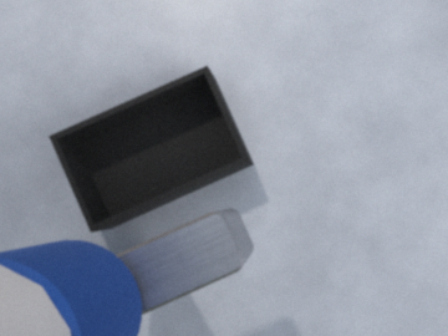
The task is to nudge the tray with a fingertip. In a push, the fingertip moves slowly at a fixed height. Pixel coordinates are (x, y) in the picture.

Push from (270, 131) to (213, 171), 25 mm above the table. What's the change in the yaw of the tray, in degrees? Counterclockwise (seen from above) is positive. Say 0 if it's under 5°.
-16

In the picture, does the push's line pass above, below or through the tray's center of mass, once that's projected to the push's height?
Below it

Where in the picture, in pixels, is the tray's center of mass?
(158, 151)

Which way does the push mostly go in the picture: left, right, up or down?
left
